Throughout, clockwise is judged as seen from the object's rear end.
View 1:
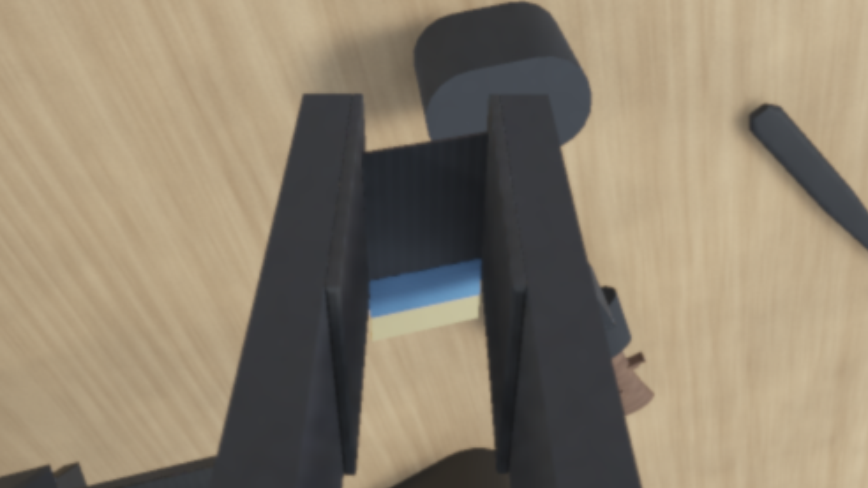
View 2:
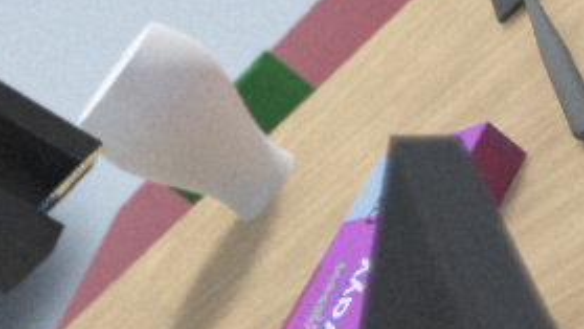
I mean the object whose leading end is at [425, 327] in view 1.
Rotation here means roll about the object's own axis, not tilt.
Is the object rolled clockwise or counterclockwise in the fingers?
counterclockwise
